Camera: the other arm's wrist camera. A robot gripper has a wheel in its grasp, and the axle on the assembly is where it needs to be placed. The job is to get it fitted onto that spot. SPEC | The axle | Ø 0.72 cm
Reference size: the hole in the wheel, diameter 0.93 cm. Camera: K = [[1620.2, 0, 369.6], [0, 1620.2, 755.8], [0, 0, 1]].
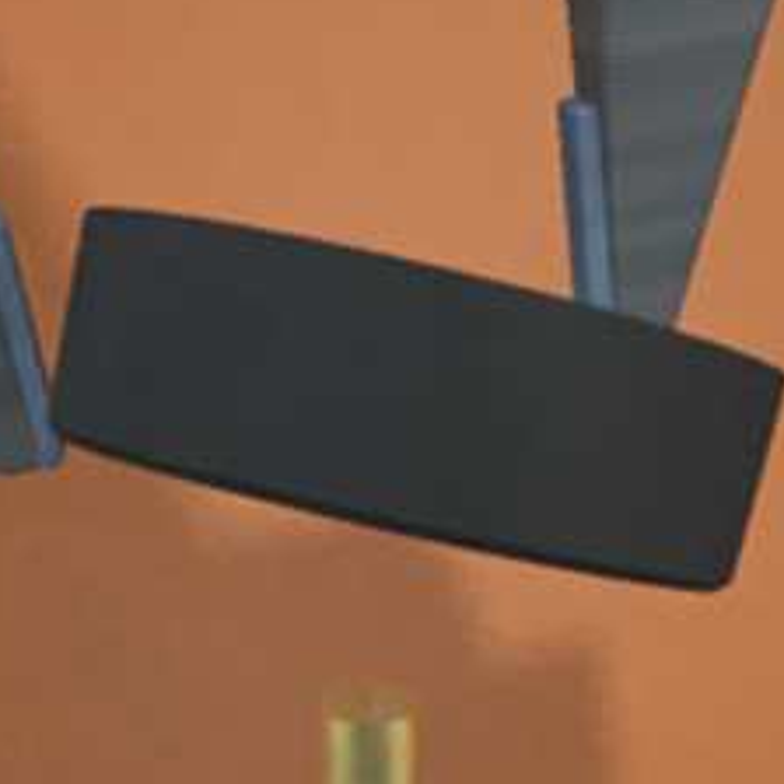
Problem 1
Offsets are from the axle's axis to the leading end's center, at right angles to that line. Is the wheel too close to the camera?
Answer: No.
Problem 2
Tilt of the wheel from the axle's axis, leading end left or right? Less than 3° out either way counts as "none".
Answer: left
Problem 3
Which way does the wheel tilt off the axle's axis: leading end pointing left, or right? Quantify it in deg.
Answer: left, 13°
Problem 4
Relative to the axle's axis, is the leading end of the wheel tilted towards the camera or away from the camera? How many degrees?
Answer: towards, 12°
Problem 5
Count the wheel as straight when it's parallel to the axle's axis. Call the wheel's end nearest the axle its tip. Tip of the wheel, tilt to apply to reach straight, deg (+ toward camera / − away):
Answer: -12°
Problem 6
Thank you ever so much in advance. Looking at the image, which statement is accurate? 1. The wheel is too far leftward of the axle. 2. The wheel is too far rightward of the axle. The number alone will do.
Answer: 2
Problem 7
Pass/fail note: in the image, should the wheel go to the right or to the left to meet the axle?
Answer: To the left
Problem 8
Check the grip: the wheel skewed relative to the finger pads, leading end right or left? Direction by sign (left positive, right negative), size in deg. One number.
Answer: 24
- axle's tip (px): [370, 703]
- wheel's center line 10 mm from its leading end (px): [425, 355]
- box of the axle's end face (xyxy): [316, 684, 423, 723]
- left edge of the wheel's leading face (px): [51, 431]
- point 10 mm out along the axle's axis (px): [370, 560]
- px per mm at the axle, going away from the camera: 5.5
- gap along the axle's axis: 13.0 mm
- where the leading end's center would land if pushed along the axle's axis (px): [388, 697]
